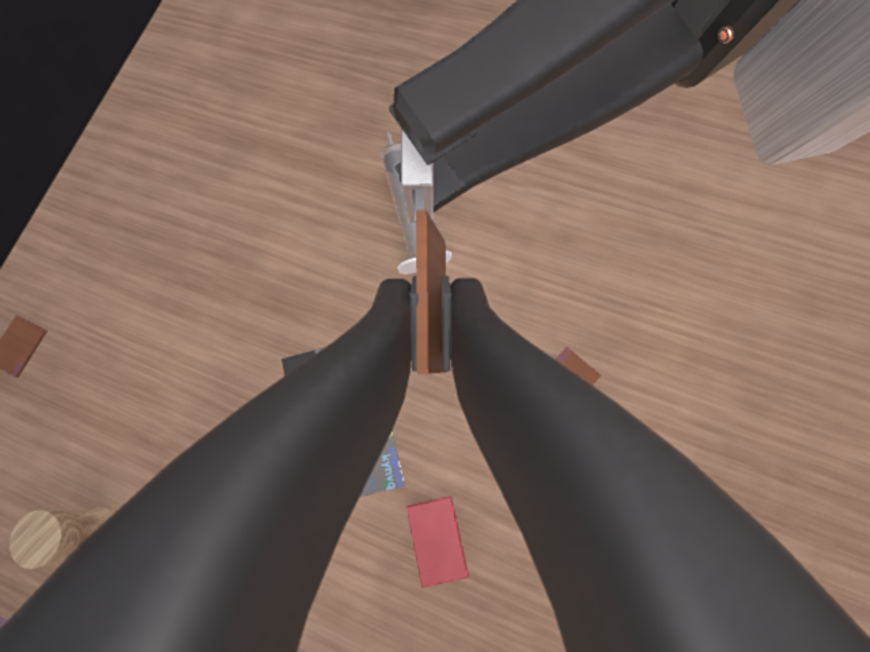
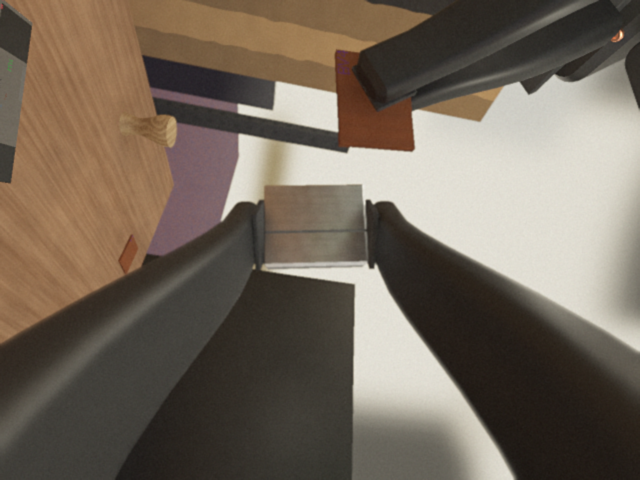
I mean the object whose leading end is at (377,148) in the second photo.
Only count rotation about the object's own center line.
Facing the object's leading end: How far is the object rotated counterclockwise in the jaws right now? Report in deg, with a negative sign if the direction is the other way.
-10
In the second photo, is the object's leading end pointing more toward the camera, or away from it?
Toward
